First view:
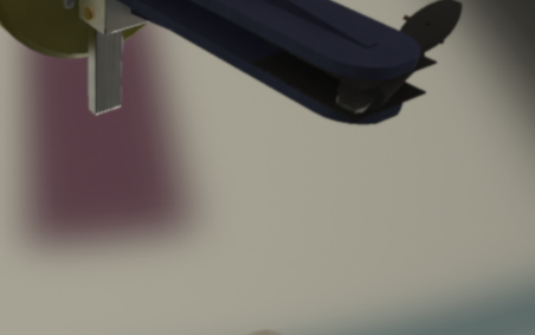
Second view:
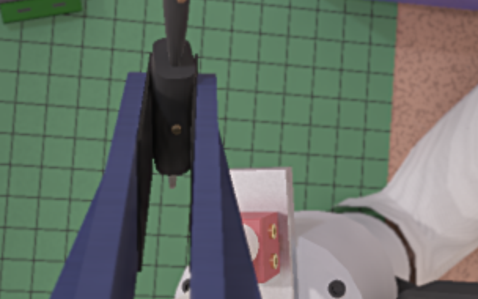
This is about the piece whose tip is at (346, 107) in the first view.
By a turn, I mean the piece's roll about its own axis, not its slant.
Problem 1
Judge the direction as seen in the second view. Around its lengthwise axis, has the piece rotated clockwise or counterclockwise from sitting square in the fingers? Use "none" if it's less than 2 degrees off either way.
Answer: Counterclockwise

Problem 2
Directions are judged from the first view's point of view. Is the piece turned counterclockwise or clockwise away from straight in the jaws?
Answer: Clockwise

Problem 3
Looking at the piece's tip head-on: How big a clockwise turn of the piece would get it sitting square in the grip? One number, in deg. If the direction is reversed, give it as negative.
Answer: -9.6

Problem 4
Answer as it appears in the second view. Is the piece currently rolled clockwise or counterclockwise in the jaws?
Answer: Counterclockwise
